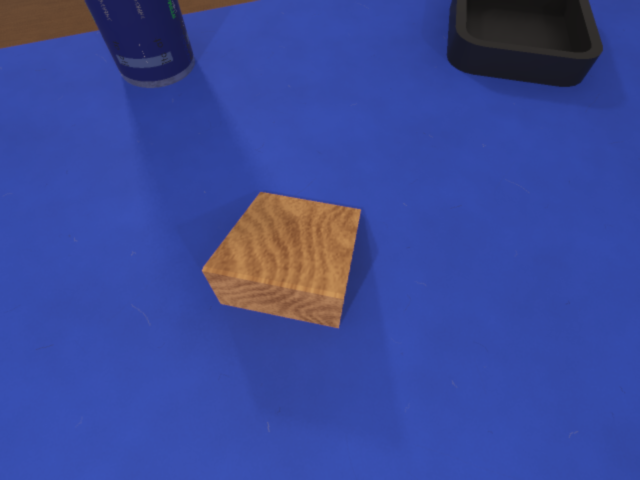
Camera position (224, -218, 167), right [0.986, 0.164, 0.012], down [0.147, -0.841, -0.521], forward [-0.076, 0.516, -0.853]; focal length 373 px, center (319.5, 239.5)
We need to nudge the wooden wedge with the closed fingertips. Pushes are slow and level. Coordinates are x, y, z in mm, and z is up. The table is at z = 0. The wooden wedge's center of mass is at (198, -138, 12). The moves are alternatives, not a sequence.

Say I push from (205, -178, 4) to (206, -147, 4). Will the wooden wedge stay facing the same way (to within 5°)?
No.

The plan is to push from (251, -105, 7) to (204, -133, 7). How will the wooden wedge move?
It slides, and turns counterclockwise by about 5° (seen from above).

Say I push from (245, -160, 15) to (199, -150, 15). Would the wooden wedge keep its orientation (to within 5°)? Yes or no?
No
